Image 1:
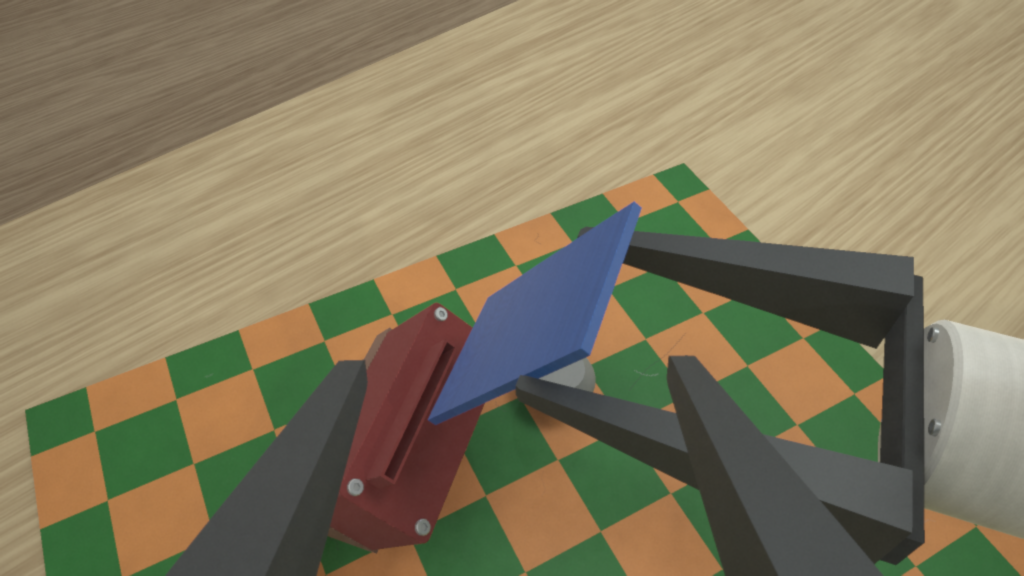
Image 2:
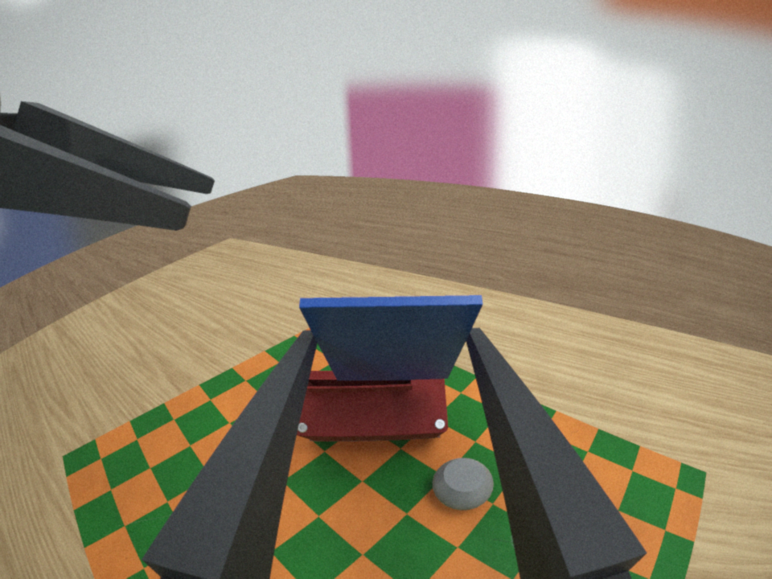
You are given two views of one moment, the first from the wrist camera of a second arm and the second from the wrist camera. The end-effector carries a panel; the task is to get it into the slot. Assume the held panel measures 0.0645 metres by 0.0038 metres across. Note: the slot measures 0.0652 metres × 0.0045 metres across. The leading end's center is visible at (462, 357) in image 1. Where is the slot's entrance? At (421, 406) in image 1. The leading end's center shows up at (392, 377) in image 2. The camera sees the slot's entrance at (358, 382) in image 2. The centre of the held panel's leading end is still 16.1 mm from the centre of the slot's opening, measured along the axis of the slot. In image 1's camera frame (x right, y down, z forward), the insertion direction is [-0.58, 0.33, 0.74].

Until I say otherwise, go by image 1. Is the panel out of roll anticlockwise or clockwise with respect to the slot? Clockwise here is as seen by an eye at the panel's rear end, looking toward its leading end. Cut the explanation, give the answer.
clockwise

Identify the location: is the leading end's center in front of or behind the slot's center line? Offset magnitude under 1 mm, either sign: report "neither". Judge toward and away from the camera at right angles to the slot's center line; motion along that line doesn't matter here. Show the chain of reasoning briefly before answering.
Image 1: leading end at (462, 357), slot at (421, 406)
Image 2: leading end at (392, 377), slot at (358, 382)
Let g be the gap along the axis, d the offset away from image 1's camera, and s the offset downward in image 1
s ≈ -11.6 mm
In image 1 it looks 23.2 mm out along the axis: 0.52 g + 0.85 d + 0.03 s = 23.2
In image 2 it looks -4.7 mm out along the axis: 0.23 g - 0.82 d - 0.52 s = -4.7
Solving: g = 16.4 mm, d = 17.7 mm
So: behind

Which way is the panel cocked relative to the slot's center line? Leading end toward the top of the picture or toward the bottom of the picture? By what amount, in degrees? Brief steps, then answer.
Leading end at (462, 357)
50 mm back along its center line: (531, 318)
If it were straight, that would be at (535, 322)
The difference has a component of 4.8 px toward the top of the picture
At about 2.75 px/mm, that's 4.8 / 2.75 = 1.7 mm
Its rear end leans asin(1.7 / 50) = 2° that way, so its leading end points toward the bottom of the picture
So: 2° down

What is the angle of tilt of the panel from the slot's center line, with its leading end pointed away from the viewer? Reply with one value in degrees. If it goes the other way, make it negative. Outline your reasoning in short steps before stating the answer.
If it were straight, the panel would be seen about 36° from end-on
It's seen about 35° from end-on
Its rear end leans 36 - 35 = 1° toward the viewer, so its leading end points away from the viewer
So: +1

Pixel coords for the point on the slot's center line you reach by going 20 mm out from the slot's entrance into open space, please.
(446, 396)

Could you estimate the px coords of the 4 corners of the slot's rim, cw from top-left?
(446, 341), (454, 347), (393, 480), (384, 474)

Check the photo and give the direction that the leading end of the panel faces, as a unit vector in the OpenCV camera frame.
[-0.55, 0.36, 0.76]

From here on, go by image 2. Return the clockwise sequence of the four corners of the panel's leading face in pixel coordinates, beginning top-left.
(337, 374), (447, 372), (447, 378), (337, 380)

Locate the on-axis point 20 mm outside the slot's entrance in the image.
(355, 374)

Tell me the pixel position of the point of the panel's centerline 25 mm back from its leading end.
(392, 364)

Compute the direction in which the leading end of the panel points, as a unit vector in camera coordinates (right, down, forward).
[0.01, 0.48, 0.88]

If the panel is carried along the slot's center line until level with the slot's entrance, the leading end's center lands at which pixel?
(392, 383)

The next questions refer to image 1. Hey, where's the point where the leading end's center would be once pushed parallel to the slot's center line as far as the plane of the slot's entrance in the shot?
(443, 367)
